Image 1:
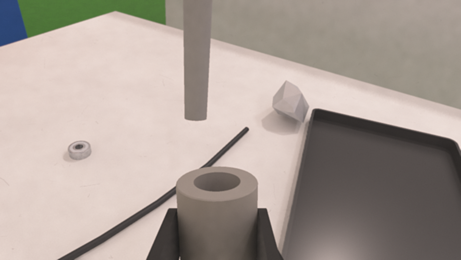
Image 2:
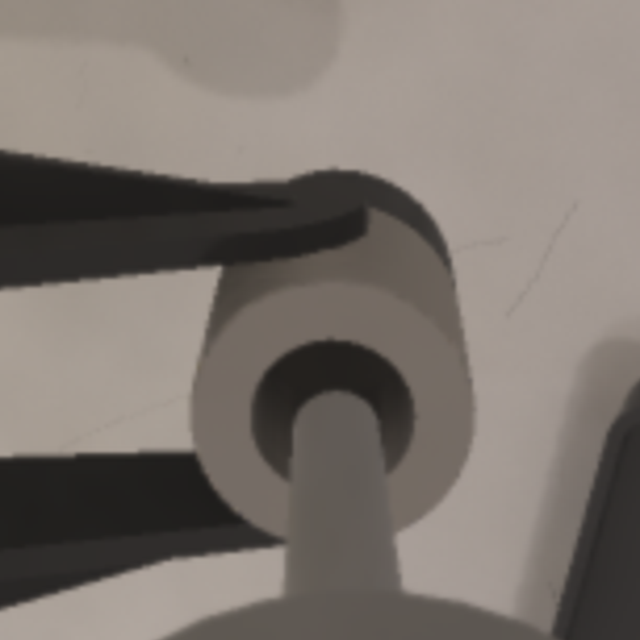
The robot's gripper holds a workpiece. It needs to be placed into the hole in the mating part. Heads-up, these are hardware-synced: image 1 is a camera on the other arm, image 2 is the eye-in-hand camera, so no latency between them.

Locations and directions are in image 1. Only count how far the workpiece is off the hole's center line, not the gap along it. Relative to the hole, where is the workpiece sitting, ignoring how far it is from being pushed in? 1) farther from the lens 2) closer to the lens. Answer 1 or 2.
1

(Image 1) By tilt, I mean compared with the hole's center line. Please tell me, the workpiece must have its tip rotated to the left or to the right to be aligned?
To the right.

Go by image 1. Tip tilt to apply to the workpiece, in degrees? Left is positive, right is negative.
-3°

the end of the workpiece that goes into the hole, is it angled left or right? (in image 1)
left

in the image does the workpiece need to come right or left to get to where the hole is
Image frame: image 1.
right

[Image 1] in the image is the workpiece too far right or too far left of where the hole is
too far left
